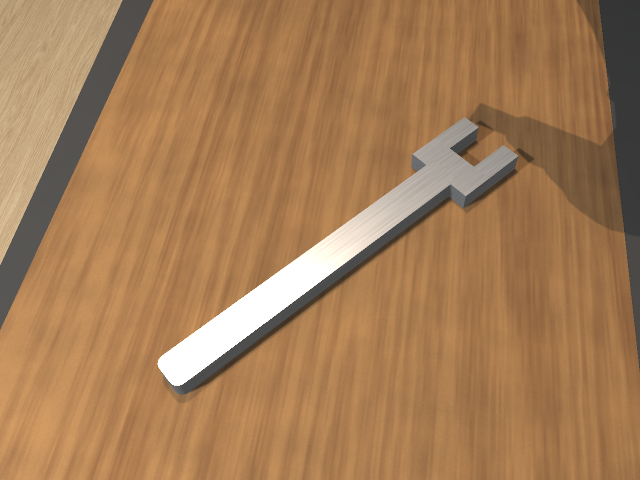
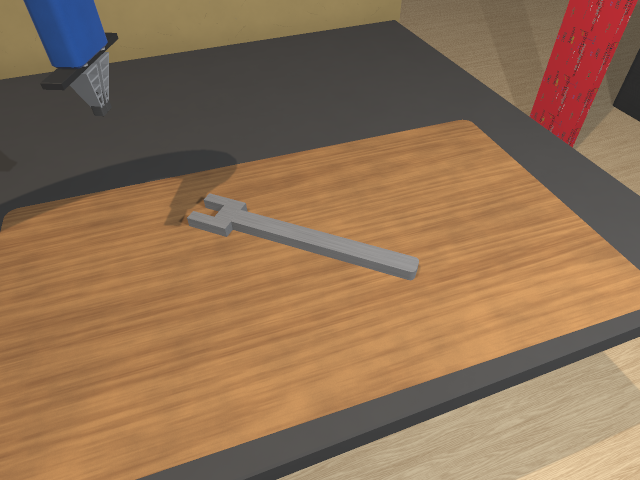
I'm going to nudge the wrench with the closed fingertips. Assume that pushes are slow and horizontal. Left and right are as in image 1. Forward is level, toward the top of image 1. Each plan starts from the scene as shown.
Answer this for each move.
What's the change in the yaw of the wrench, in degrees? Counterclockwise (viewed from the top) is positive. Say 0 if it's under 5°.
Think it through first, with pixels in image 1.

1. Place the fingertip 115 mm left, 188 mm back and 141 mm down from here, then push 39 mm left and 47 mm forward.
Center of mass: [359, 238]
Path: [340, 305] to [276, 242]
Looking along the push, its line passes 41 mm left of the center of mass.
Pushing on the left turns it clockwise.
Answer: -24

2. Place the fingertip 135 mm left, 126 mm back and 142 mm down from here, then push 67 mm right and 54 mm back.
Center of mass: [359, 238]
Path: [306, 222] to [418, 293]
Looking along the push, its line passes 10 mm right of the center of mass.
Pushing on the right turns it counterclockwise.
Answer: 33

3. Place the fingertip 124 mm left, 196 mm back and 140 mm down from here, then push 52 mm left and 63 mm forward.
Center of mass: [359, 238]
Path: [324, 316] to [242, 230]
Looking along the push, its line passes 53 mm left of the center of mass.
Pushing on the left turns it clockwise.
Answer: -31
